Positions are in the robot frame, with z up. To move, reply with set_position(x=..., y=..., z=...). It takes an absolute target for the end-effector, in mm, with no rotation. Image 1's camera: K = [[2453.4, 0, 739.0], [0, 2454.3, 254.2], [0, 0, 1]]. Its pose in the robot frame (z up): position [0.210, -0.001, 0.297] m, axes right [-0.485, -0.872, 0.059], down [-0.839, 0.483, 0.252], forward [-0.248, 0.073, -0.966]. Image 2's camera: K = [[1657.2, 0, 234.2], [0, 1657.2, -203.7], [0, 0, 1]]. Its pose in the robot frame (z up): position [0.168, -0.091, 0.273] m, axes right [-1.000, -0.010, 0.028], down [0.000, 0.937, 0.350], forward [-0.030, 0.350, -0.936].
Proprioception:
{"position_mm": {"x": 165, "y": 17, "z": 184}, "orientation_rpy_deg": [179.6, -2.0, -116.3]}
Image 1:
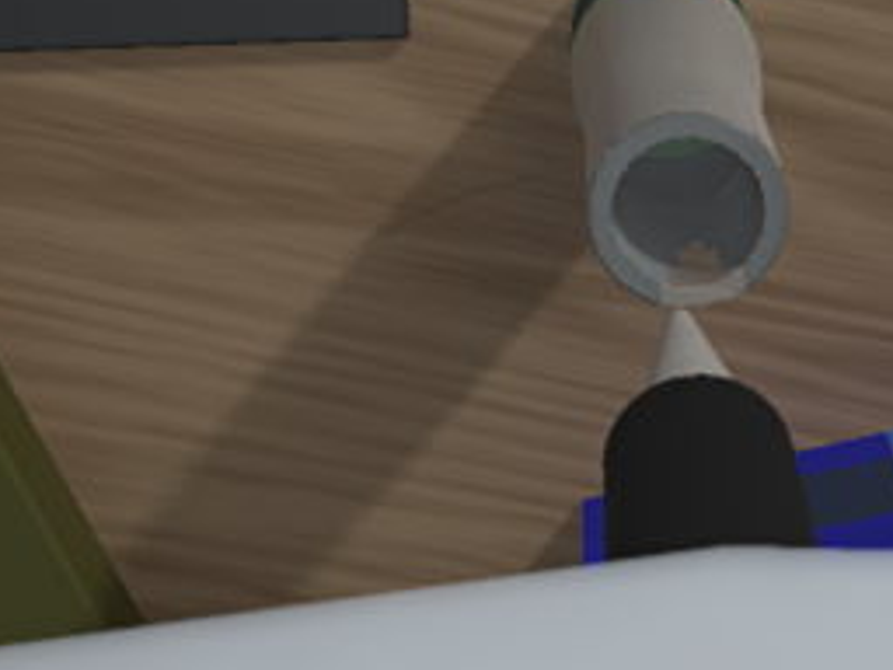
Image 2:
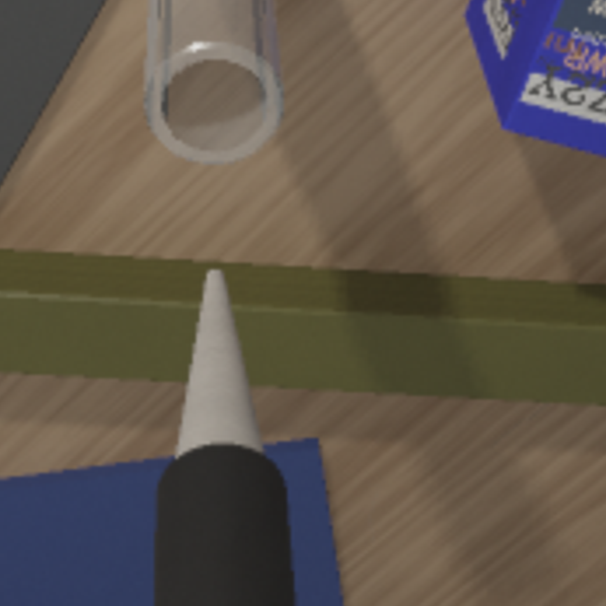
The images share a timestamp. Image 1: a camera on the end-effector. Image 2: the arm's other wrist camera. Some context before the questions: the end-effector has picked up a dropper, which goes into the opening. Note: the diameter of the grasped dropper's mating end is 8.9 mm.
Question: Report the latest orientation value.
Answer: [179.6, -2.0, -116.3]
